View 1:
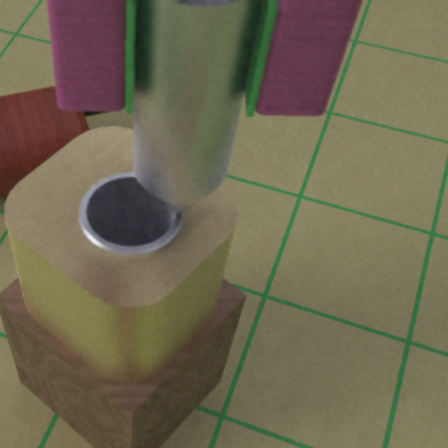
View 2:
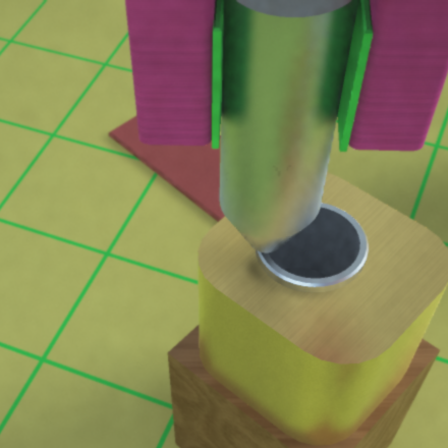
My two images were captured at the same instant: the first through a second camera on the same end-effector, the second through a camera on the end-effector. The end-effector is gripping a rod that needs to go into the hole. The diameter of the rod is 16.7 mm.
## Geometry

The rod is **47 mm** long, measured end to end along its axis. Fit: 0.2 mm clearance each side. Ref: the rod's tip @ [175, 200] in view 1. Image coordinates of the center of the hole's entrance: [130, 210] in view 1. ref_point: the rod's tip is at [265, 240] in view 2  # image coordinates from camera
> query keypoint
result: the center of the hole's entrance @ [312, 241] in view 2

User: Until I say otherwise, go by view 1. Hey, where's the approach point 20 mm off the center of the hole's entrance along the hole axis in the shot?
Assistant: [132, 132]
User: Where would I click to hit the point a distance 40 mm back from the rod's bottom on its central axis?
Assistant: [197, 12]
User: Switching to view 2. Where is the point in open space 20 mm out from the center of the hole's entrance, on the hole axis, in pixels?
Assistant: [328, 155]
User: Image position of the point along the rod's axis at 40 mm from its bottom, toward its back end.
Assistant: [287, 30]
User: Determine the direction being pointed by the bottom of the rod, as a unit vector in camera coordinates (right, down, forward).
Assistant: [0.04, 0.53, 0.84]
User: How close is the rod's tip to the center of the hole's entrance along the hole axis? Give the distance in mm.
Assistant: 1.5 mm
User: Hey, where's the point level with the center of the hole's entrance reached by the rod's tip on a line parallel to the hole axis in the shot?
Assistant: [265, 246]
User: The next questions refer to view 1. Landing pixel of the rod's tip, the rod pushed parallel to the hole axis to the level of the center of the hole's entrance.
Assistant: [175, 205]
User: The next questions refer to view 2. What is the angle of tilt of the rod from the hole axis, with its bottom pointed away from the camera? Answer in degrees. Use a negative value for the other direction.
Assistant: -1
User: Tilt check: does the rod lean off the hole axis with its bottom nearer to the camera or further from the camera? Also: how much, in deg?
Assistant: Nearer, 1°
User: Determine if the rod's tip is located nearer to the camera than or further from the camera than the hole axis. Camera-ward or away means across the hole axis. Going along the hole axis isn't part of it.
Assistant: Nearer
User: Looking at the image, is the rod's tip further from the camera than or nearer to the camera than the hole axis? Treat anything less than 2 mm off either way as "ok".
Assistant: Nearer
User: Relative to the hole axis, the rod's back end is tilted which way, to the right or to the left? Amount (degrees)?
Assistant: 0°
